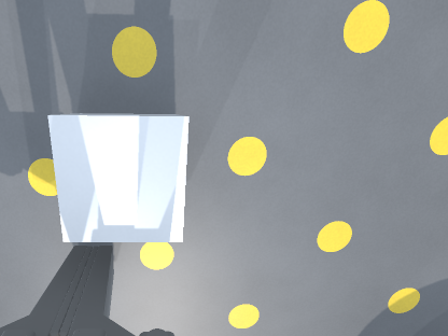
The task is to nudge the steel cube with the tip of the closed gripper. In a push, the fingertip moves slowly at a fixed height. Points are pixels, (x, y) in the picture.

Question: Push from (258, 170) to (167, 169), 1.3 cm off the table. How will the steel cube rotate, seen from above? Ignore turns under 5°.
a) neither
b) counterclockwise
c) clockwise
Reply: a

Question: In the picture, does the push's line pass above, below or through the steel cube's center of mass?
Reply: Through it

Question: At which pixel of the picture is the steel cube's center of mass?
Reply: (126, 170)

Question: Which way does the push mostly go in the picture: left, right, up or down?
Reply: left
